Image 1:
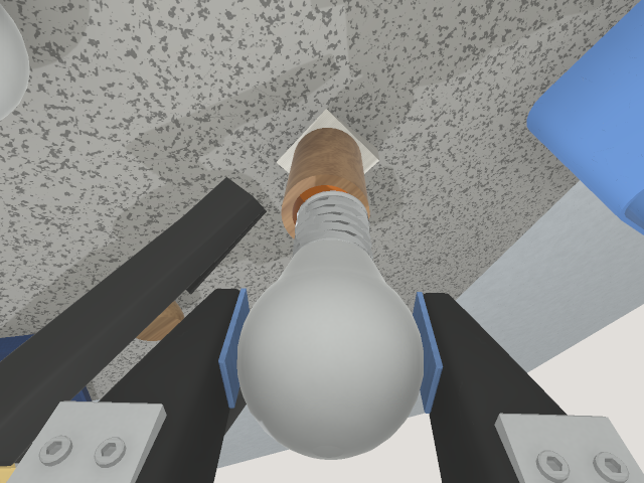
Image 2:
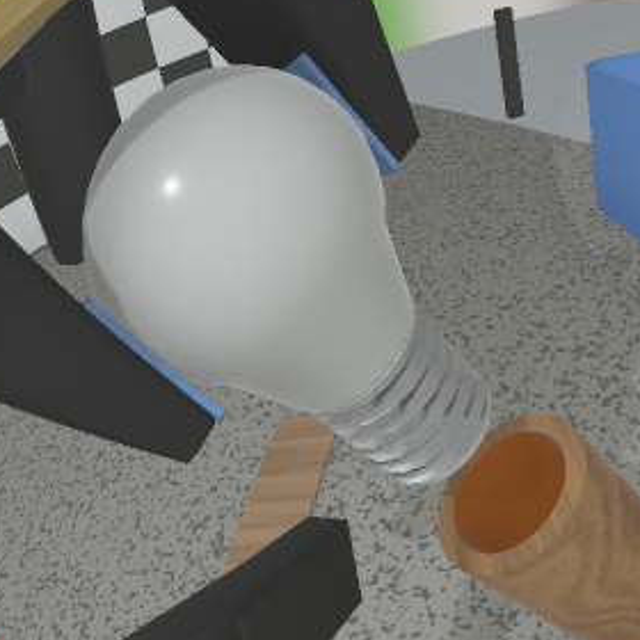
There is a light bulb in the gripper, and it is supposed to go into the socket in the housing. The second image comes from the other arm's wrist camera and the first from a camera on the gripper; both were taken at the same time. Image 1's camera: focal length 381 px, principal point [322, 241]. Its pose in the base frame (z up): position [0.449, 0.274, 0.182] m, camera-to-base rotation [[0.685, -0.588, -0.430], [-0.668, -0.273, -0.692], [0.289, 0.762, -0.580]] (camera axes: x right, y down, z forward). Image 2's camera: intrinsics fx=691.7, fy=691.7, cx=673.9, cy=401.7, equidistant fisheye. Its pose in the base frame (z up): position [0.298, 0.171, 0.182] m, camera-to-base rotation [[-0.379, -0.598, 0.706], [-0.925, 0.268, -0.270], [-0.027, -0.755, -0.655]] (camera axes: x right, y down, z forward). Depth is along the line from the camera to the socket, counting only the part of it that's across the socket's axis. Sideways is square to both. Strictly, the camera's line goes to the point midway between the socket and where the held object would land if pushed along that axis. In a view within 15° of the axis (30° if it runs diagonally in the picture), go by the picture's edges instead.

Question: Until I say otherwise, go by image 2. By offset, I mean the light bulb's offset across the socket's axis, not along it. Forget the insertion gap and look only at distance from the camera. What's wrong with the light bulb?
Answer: Too far from the camera.
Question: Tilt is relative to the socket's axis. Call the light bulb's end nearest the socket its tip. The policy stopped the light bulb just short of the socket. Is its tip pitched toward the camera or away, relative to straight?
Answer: Its tip is pitched away from the camera.
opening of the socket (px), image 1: [325, 215]
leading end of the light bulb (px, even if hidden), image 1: [332, 219]
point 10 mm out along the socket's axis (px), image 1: [324, 228]
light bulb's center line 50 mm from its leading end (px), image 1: [330, 339]
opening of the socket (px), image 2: [507, 490]
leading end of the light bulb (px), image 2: [437, 430]
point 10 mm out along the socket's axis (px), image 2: [475, 463]
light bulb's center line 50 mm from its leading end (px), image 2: [253, 246]
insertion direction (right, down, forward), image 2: [0.42, 0.57, 0.71]
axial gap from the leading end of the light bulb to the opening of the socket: 16 mm
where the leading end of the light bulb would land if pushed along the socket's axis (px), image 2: [487, 472]
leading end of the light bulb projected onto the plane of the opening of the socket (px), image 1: [333, 198]
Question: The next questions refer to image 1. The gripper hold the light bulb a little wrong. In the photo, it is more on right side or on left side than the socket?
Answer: Right side
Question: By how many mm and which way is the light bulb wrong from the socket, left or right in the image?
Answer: 3 mm right
